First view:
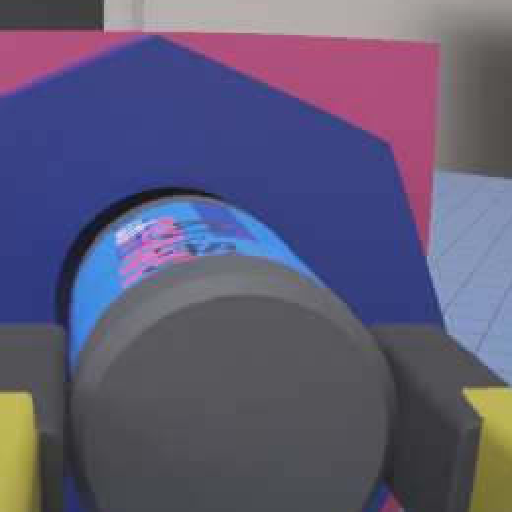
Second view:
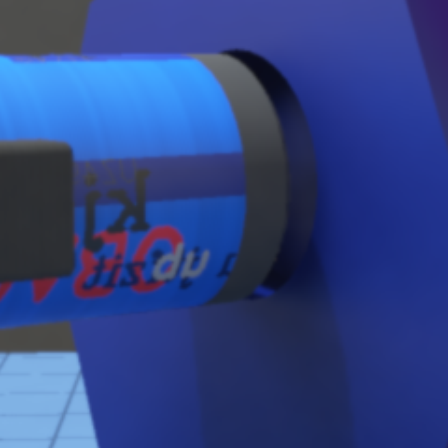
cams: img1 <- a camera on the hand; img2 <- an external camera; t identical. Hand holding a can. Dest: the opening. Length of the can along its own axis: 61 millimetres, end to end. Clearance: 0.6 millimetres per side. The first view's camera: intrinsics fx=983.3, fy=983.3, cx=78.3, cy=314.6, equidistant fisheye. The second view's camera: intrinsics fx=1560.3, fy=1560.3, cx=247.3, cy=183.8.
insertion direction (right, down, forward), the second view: [0.80, -0.07, 0.59]
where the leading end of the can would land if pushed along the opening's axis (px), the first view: x=180, y=301

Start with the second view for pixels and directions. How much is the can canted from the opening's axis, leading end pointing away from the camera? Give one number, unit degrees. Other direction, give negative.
-4
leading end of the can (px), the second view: x=228, y=177
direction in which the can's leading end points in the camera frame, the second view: [0.85, -0.06, 0.53]
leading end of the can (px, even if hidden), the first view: x=184, y=306
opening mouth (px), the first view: x=170, y=301
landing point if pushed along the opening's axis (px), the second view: x=245, y=176
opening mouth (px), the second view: x=238, y=175

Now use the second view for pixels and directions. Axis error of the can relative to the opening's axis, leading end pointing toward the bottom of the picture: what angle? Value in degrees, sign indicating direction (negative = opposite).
1

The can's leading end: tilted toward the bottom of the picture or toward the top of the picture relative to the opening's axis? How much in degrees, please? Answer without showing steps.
1° down
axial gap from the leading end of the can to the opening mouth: 3.2 mm

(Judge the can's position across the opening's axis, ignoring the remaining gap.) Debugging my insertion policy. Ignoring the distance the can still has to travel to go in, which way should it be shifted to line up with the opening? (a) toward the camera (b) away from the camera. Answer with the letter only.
b
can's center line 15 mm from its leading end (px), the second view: x=145, y=182
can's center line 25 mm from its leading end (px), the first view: x=201, y=350
